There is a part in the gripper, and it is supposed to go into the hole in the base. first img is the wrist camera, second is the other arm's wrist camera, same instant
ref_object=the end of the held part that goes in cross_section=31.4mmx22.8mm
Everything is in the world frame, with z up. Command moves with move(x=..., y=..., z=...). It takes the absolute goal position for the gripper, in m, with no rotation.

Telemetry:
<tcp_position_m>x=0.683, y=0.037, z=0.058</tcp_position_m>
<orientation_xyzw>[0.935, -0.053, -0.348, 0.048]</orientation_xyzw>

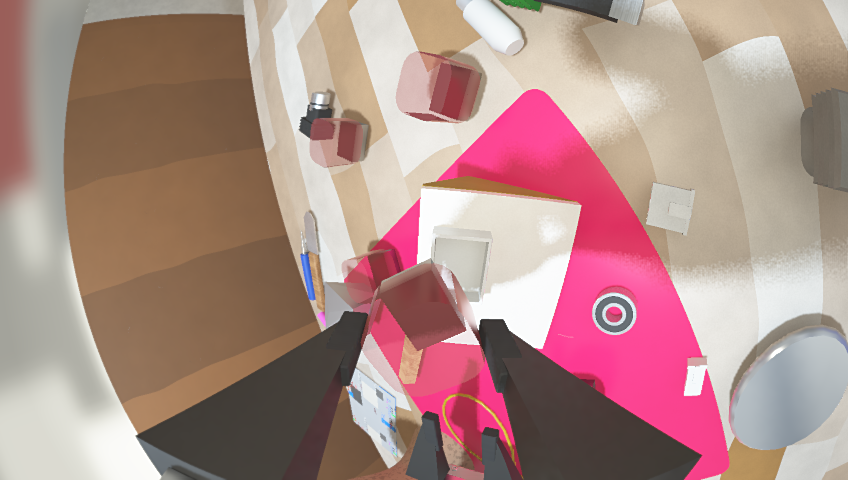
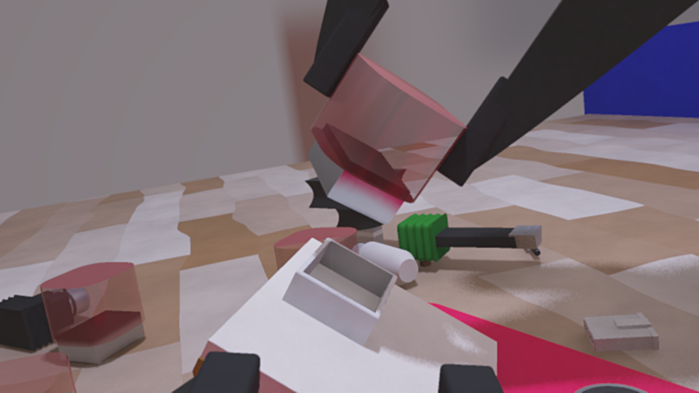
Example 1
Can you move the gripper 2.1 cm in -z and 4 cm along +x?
move(x=0.723, y=0.037, z=0.037)
